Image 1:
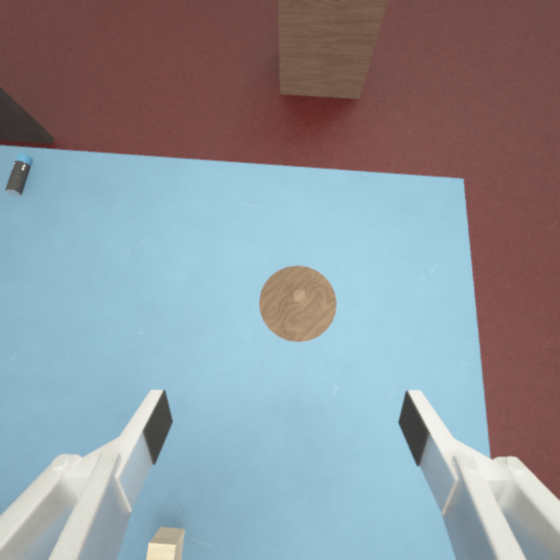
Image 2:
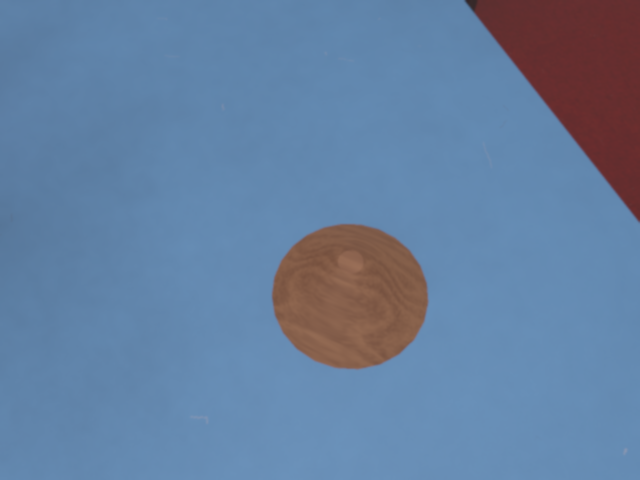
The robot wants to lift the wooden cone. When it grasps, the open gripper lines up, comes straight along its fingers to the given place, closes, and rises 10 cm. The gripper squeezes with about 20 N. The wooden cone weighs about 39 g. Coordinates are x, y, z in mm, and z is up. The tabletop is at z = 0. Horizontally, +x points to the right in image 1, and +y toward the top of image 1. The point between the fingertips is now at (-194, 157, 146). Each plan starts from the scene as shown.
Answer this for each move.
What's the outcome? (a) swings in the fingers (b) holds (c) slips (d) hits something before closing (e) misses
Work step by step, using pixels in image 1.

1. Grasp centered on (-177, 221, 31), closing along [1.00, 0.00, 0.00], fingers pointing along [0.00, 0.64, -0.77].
Open fingertips: (244, 309) and (359, 309)
Their height above the table: 31 mm
Way in: clear.
Between the pads: nothing. They close 4 mm short of it.
Answer: e

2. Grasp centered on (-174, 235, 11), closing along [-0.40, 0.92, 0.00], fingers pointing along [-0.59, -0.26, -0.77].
Open fingertips: (282, 255) and (326, 349)
Their height above the table: 11 mm
Way in: clear.
The fingers overlap it by 17 mm from their tips.
They meet a corner or a slope.
That's too steep for friction to hold.
Answer: c
